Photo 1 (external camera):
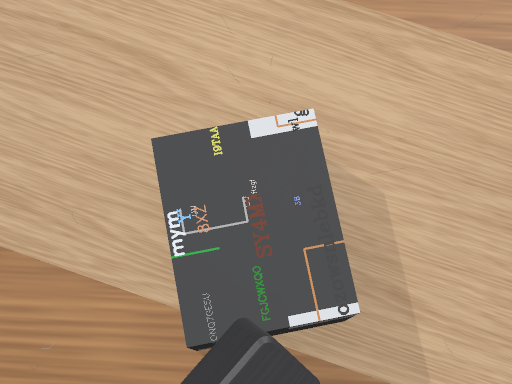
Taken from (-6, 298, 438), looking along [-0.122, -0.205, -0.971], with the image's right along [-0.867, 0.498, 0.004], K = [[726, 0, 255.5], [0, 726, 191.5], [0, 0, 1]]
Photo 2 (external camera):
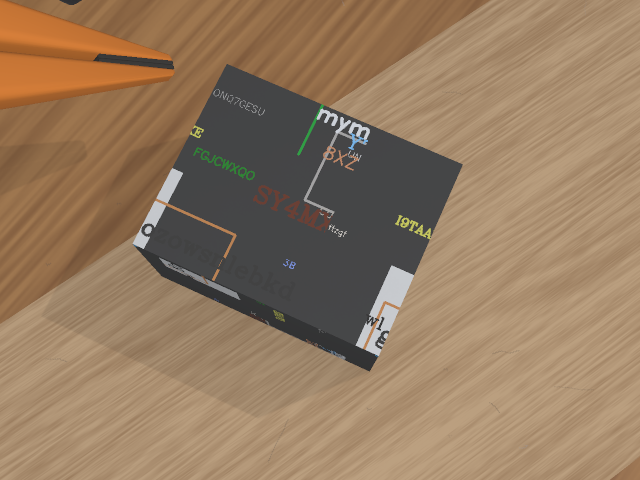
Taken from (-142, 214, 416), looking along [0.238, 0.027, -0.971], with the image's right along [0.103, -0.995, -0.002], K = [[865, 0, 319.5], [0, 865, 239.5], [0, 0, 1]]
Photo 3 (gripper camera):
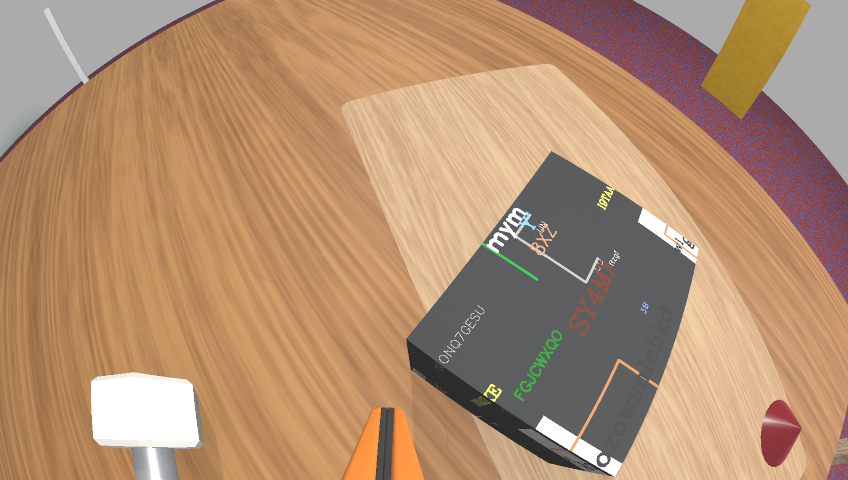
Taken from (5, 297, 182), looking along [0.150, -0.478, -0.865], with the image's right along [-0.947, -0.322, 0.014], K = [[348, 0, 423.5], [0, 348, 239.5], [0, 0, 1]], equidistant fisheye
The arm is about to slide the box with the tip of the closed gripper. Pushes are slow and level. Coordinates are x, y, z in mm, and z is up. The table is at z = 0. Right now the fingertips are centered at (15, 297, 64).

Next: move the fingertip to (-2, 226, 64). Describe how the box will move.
It slides, and turns clockwise by about 30° (seen from above).
